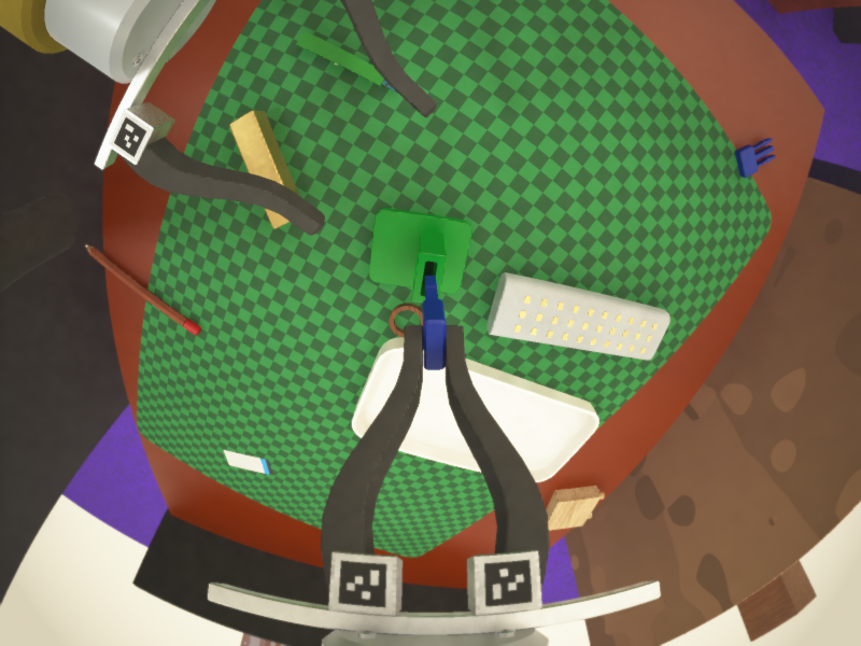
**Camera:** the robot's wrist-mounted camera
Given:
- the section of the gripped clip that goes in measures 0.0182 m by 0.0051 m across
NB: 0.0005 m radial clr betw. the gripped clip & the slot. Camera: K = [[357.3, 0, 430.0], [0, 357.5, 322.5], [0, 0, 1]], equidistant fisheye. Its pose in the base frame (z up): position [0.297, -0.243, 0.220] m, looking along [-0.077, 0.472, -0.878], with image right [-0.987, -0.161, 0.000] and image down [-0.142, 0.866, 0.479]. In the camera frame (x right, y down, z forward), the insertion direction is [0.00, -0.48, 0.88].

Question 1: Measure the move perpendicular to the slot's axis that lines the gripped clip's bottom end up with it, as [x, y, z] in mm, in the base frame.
[1.1, -1.9, 0.0]

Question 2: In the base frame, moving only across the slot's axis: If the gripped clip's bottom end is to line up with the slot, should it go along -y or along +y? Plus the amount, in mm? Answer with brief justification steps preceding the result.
Move right ≈ -0.8 mm, along [-0.99, -0.15, 0.00]
Move to the far side ≈ -2.0 mm, along [-0.15, 0.99, 0.00]
y: -0.8 × -0.15 + -2.0 × 0.99 = -1.9 mm
So: -y, 1.9 mm

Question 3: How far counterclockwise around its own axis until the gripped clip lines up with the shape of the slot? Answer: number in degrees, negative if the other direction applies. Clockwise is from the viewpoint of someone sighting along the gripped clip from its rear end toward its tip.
-9

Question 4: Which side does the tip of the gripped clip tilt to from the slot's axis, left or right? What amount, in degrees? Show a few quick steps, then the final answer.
Tip at [430, 291]
30 mm back along its center line: [432, 322]
If it were straight, that would be at [430, 321]
The difference has a component of 2.6 px right
At about 2.47 px/mm, that's 2.6 / 2.47 = 1.1 mm
Its rear end leans asin(1.1 / 30) = 2° that way, so its tip points left
So: left, 2 deg

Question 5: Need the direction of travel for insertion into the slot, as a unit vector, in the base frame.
[0.00, 0.00, -1.00]

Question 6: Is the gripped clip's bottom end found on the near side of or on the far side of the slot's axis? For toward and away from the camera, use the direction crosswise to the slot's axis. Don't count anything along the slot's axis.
far side

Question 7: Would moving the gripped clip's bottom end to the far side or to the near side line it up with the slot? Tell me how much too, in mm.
near side, 2.0 mm

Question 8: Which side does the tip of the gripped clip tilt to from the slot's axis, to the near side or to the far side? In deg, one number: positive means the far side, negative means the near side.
-2

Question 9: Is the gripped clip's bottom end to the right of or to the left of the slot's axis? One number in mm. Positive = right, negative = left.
0.8
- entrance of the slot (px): [428, 279]
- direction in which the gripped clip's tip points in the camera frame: [-0.03, -0.50, 0.86]
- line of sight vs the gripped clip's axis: 25 deg
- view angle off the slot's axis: 22 deg
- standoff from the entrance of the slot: 10.3 mm
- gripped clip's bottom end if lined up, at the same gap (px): [428, 287]
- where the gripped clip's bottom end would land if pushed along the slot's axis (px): [430, 283]
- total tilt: 3 deg
